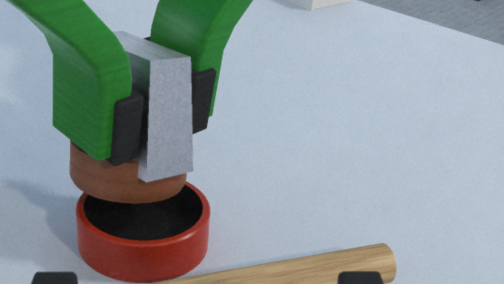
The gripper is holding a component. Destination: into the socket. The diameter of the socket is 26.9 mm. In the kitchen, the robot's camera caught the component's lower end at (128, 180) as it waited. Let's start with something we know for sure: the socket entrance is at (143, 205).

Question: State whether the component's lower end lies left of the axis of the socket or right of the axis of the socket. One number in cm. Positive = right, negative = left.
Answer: -0.35
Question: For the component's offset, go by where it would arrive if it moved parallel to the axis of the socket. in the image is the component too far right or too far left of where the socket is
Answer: too far left
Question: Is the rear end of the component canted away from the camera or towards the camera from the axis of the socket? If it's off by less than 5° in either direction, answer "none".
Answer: Away
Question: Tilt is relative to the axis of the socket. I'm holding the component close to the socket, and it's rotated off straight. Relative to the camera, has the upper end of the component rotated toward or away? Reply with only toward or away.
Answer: away
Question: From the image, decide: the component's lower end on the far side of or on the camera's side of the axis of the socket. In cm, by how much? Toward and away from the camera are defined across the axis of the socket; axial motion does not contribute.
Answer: 0.45 cm to the far side
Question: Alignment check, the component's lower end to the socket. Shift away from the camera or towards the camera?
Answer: Towards
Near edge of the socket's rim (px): (144, 240)
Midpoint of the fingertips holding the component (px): (135, 126)
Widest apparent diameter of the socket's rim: 119 px
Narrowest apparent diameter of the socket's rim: 66 px
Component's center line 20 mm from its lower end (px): (132, 94)
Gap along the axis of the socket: 0.39 cm
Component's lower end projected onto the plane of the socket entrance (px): (128, 194)
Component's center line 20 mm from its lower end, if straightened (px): (127, 98)
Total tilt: 9.2°
